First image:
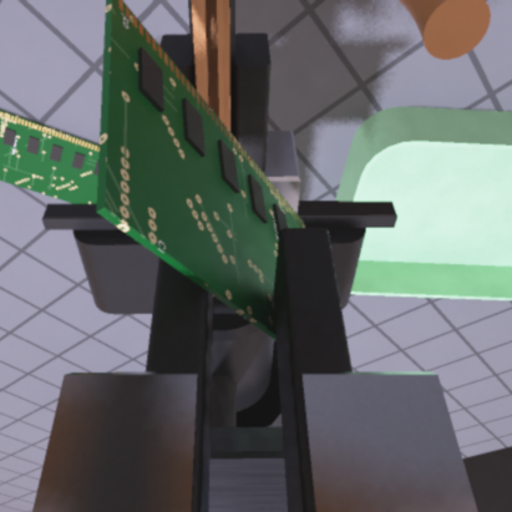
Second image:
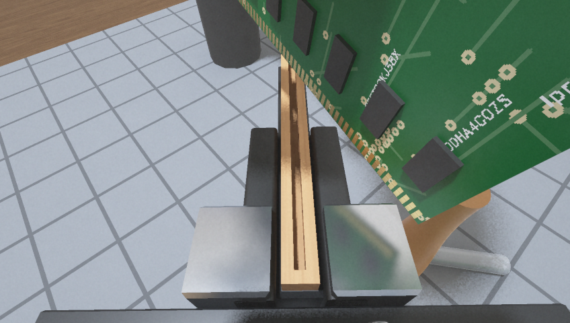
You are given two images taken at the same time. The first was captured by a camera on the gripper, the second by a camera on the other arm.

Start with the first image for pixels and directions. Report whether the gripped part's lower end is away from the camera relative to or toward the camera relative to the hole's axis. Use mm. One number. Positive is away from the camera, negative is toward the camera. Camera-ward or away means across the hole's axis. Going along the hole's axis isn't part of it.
0.5
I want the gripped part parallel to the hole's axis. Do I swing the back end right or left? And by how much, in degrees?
left, 6 degrees
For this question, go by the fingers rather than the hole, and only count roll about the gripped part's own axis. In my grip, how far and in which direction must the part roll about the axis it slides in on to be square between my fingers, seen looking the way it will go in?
31° clockwise
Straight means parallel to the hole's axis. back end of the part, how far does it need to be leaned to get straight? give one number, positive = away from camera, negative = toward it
-10°
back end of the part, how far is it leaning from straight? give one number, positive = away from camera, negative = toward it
+10°
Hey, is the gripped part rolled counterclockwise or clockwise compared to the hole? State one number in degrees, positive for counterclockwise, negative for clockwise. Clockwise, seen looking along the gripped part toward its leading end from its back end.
31
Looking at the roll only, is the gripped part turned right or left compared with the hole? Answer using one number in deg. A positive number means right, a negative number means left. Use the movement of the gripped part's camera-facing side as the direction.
-31
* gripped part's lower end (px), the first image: [230, 136]
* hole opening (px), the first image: [213, 95]
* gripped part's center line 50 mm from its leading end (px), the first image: [253, 308]
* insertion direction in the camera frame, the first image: [0.01, -0.77, 0.63]
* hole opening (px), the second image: [294, 132]
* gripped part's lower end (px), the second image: [311, 88]
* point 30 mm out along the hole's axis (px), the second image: [295, 49]
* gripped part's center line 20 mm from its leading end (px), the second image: [326, 24]
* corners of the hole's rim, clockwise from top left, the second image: [288, 57], [294, 57], [305, 265], [293, 266]
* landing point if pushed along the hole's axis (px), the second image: [308, 133]
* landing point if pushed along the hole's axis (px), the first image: [230, 97]
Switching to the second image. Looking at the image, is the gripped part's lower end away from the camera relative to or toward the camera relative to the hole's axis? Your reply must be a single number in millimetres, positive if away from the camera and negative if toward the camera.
-0.4
